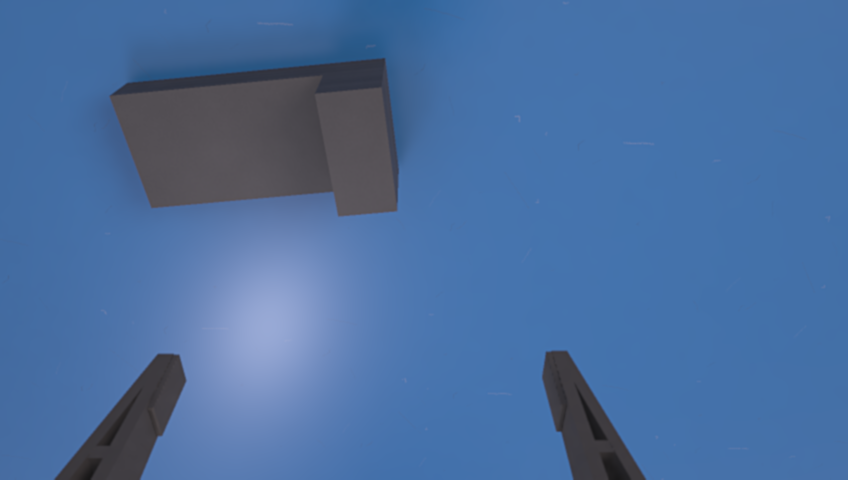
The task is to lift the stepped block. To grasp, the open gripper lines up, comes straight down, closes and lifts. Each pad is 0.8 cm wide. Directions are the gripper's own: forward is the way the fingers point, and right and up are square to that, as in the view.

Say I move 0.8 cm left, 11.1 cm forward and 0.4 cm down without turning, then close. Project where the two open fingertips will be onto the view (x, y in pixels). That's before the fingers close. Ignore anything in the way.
(258, 167) and (465, 167)

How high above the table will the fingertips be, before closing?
4.3 cm

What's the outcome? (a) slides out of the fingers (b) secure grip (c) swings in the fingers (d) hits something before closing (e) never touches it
e

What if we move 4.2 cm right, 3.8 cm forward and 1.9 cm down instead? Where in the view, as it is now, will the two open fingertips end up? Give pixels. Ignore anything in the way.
(385, 322) and (653, 320)
